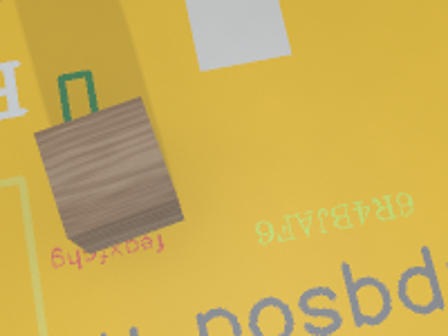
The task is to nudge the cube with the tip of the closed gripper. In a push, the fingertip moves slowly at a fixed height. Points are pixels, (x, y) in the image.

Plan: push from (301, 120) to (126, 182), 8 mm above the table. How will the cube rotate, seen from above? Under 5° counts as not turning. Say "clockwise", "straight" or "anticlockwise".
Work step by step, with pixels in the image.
In the image, it goes mostly left.
The center of mass is at (114, 179). Projected to the push's height, it's at (118, 185).
The push's line passes through the center of mass.
Pushing left, through the center of mass, slides it with almost no turn.
Answer: straight
